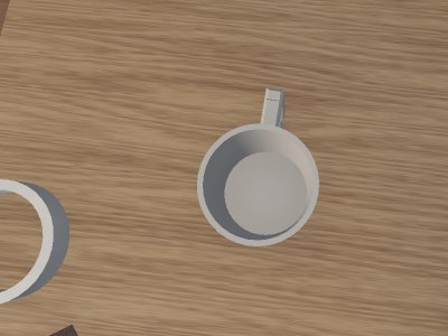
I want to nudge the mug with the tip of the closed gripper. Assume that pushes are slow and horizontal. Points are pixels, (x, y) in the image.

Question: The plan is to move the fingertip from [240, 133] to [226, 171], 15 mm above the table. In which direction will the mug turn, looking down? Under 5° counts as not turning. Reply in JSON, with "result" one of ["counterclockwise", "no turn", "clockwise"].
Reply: {"result": "counterclockwise"}
